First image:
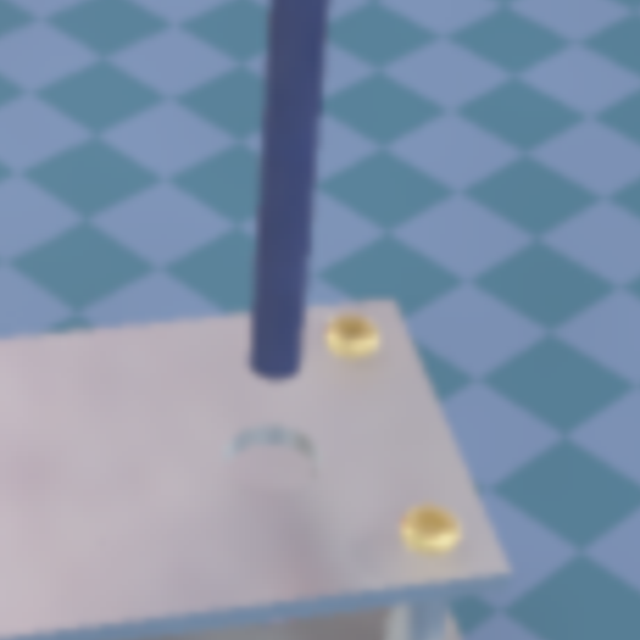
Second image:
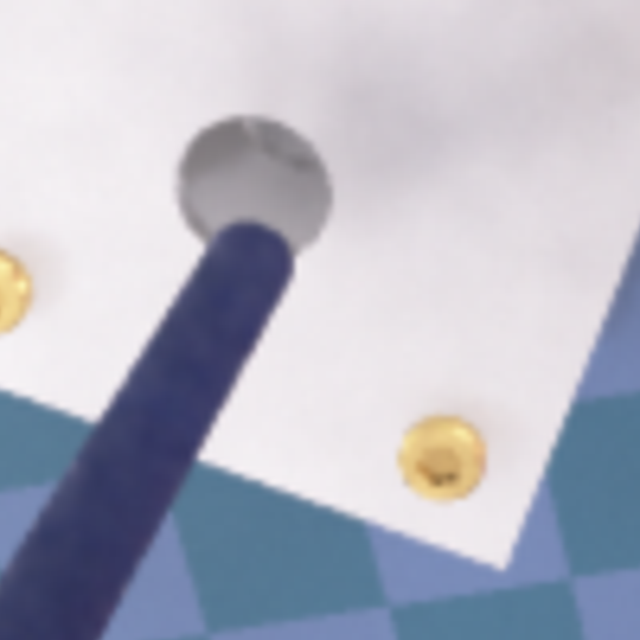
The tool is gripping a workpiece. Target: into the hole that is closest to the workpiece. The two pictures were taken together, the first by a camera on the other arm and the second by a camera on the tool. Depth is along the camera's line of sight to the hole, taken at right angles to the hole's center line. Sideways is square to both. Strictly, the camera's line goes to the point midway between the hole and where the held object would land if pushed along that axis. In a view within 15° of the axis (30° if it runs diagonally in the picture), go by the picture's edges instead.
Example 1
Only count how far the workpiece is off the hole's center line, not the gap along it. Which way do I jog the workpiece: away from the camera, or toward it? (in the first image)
toward
